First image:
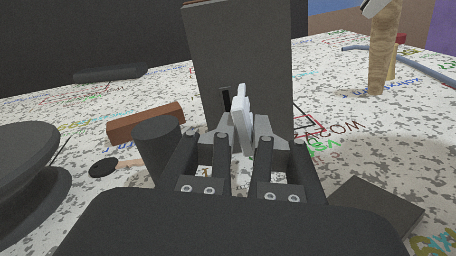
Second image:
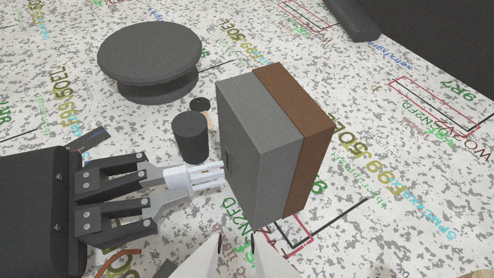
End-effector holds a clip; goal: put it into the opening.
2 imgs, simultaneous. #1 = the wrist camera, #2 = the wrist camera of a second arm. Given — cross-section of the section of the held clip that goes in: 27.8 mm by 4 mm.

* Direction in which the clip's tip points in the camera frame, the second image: [0.96, -0.21, 0.18]
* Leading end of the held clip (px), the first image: (246, 100)
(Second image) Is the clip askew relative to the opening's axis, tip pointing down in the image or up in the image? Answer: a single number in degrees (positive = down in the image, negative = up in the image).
8
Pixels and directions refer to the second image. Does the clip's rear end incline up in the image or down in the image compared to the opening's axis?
Up
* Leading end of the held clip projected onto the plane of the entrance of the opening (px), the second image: (233, 168)
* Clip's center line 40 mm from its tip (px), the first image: (243, 131)
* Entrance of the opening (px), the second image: (227, 161)
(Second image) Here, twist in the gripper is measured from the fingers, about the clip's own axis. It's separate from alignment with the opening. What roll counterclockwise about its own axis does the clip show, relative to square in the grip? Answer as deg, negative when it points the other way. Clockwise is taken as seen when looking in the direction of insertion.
17
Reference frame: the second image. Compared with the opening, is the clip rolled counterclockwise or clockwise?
Counterclockwise
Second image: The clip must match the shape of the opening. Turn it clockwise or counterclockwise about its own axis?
Clockwise
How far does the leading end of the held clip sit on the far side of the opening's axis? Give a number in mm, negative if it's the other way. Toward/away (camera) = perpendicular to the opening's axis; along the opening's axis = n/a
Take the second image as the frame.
-13.1
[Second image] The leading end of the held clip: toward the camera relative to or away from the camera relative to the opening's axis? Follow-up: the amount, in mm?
Toward, 13.1 mm
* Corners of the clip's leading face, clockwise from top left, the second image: (222, 159), (223, 164), (226, 184), (224, 180)
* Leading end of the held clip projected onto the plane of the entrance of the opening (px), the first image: (244, 95)
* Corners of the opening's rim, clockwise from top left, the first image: (221, 90), (228, 89), (234, 124), (228, 125)
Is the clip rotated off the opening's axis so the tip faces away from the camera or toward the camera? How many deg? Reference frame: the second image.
Toward, 6 deg
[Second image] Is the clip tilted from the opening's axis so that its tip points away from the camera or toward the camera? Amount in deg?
Toward, 6 deg
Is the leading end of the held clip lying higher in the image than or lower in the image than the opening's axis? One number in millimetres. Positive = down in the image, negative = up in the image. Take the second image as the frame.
7.1
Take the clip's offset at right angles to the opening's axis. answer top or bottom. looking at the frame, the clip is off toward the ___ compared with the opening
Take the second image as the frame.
bottom
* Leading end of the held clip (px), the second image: (224, 172)
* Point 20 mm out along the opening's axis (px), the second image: (204, 170)
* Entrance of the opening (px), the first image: (228, 108)
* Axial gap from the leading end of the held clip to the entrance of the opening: 7.8 mm
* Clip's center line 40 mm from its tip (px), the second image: (171, 184)
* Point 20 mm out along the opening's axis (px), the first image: (230, 121)
